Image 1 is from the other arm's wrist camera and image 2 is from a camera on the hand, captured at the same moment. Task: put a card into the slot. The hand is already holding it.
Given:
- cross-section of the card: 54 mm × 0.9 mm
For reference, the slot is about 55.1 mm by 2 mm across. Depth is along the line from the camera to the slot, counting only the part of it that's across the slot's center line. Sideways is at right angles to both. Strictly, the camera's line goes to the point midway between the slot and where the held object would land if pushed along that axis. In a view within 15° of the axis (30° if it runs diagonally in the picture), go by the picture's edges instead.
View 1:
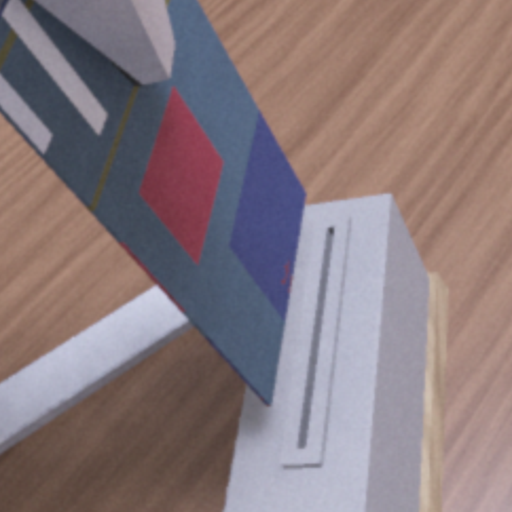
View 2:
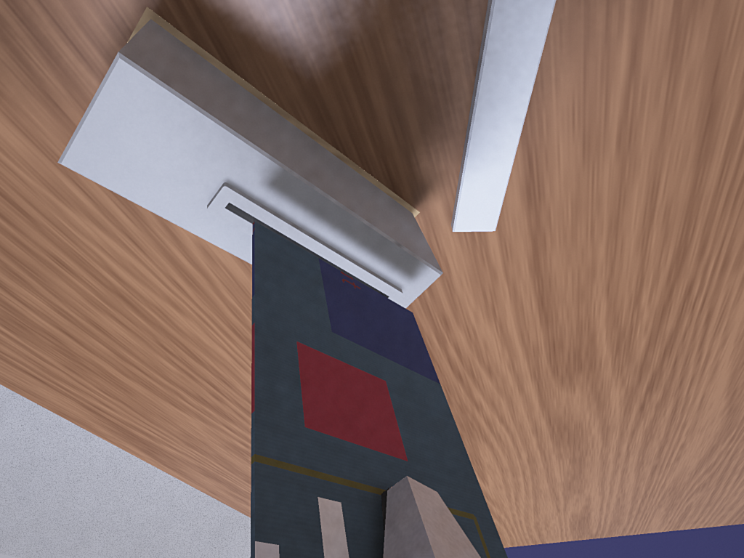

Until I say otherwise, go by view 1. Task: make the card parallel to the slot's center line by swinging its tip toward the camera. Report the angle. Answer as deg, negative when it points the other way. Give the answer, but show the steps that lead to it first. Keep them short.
Tip at (289, 291)
50 mm back along its center line: (175, 125)
If it were straight, that would be at (173, 128)
The difference has a component of 0.8 px away from the camera
At about 3.63 px/mm, that's 0.8 / 3.63 = 0.2 mm
Its back end leans asin(0.2 / 50) = 0° that way
Answer: 0
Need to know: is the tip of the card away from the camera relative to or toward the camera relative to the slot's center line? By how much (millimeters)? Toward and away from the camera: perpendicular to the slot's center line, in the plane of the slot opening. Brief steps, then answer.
View 1: tip at (289, 291), slot at (317, 327)
View 2: tip at (341, 272), slot at (315, 257)
Let g be the gap along the axis, d the offset away from view 1's camera, and s the offset to the right in view 1
s ≈ -0.4 mm
In view 1 it looks 9.8 mm out along the axis: 0.62 g + 0.79 d = 9.8
In view 2 it looks 6.0 mm across the axis (right is positive): 0.99 d - 0.16 s = 6.0
Solving: g = 8.2 mm, d = 6.0 mm
Answer: away, 6.0 mm
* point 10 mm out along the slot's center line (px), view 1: (300, 303)
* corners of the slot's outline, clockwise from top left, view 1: (326, 228), (334, 227), (306, 446), (296, 446)
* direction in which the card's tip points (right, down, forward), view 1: [0.29, 0.57, 0.77]
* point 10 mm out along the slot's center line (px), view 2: (319, 278)
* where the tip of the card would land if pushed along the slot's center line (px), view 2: (337, 255)
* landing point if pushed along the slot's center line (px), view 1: (303, 311)
